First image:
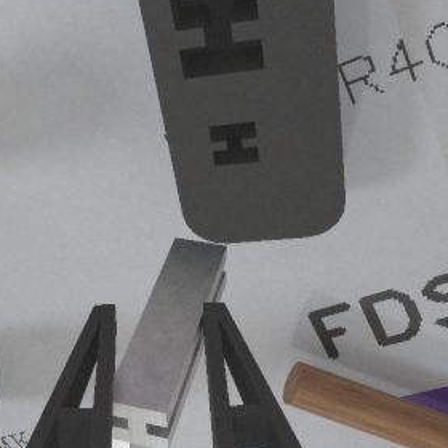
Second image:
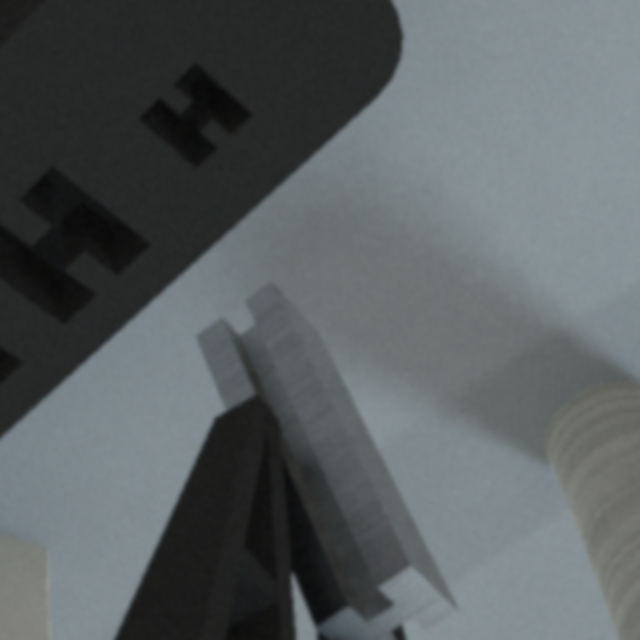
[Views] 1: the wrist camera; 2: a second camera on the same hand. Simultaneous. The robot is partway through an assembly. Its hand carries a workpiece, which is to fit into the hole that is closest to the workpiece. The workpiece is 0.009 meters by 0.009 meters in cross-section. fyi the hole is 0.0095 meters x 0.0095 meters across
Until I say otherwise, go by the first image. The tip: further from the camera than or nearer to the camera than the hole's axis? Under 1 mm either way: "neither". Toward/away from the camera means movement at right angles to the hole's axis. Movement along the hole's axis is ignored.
neither

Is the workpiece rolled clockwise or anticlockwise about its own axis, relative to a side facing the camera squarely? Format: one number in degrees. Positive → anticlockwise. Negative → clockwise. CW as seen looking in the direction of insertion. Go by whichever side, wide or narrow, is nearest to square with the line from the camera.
15.7

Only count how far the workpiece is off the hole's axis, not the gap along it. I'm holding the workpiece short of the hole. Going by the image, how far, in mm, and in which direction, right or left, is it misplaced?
3.3 mm, left

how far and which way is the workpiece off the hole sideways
3.3 mm left

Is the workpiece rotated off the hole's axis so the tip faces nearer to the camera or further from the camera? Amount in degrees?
Nearer, 5.7 deg

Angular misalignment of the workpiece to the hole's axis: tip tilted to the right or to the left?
Right

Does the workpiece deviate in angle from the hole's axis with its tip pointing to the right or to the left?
Right

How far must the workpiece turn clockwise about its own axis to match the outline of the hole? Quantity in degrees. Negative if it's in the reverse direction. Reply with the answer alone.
-9.7
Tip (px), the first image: [200, 261]
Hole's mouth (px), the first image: [234, 144]
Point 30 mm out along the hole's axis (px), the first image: [224, 226]
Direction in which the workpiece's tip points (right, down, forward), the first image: [0.30, -0.67, 0.68]
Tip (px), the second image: [258, 334]
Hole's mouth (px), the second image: [195, 117]
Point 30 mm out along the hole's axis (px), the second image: [225, 254]
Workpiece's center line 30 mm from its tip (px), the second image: [363, 563]
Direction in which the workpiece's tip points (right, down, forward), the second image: [-0.29, -0.67, 0.68]
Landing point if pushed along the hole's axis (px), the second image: [213, 137]
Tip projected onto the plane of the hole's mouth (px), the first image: [218, 144]

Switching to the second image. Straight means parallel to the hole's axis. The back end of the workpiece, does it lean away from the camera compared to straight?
Yes
